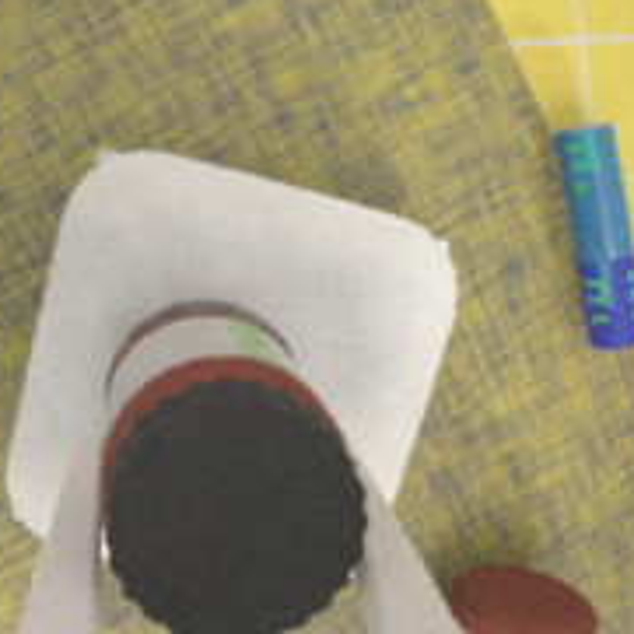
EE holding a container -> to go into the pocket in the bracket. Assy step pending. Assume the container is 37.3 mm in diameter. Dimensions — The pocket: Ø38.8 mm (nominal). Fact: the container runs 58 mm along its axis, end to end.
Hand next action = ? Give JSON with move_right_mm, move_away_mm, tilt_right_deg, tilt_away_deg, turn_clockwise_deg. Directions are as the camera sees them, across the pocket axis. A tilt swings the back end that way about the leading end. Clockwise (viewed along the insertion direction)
{"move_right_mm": 0.4, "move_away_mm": 0.1, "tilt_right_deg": 0, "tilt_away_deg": 0, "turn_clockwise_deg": 0}
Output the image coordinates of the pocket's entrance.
(203,397)
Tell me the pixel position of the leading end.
(203,405)
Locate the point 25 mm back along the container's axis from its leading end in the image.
(215,448)
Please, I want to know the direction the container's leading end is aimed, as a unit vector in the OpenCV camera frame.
[0.01, -0.28, 0.96]
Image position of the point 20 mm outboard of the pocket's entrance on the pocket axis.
(212,428)
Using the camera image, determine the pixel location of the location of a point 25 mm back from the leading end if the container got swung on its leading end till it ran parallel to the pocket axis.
(215,448)
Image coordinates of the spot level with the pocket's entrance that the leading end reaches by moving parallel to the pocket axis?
(201,397)
